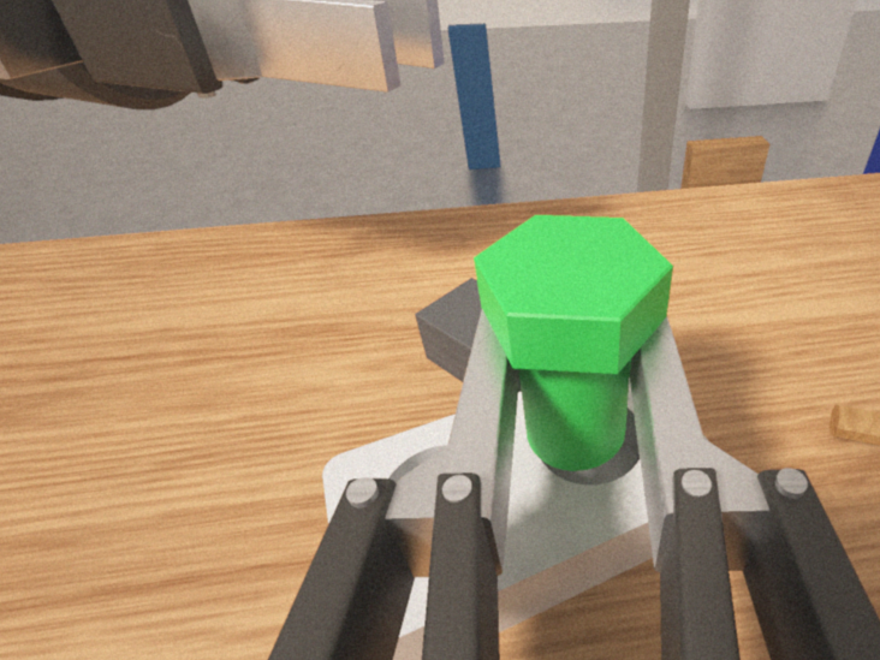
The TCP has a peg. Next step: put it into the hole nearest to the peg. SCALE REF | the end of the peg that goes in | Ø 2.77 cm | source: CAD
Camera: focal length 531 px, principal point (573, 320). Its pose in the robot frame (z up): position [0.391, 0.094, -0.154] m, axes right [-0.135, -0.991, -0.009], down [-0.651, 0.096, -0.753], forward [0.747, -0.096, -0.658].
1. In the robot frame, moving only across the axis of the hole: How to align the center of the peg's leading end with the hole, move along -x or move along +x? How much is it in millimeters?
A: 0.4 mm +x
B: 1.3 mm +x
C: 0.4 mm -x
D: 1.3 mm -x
D
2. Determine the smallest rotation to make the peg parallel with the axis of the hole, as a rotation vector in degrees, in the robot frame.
[0, 0, 0]
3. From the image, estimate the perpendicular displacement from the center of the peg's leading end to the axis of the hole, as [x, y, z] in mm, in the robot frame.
[-1.3, -3.8, 0.0]
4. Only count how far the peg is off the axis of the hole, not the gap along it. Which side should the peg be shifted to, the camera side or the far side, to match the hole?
The camera side, 0.7 mm.
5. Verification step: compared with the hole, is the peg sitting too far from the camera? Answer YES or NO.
YES
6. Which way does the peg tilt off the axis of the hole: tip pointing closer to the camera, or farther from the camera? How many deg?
0 degrees
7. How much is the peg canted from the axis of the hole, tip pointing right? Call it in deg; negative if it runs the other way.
0
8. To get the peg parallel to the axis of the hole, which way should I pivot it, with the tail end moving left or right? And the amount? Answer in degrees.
0 degrees
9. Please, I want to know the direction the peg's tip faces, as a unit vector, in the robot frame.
[0.00, -0.01, -1.00]
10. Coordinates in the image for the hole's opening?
(589, 436)
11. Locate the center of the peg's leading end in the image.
(575, 431)
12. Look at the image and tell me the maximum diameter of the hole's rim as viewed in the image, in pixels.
110
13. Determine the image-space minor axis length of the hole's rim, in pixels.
90
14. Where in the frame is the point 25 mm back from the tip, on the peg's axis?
(574, 369)
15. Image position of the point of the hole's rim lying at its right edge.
(644, 436)
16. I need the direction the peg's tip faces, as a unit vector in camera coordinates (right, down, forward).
[0.02, 0.75, 0.66]
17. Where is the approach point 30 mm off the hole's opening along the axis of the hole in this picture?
(591, 361)
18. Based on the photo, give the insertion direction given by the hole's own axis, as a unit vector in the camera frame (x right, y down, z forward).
[0.01, 0.75, 0.66]
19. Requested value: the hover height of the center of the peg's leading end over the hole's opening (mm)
1.3
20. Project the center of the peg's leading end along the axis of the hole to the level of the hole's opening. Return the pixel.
(575, 434)
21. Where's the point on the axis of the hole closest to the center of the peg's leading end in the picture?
(589, 433)
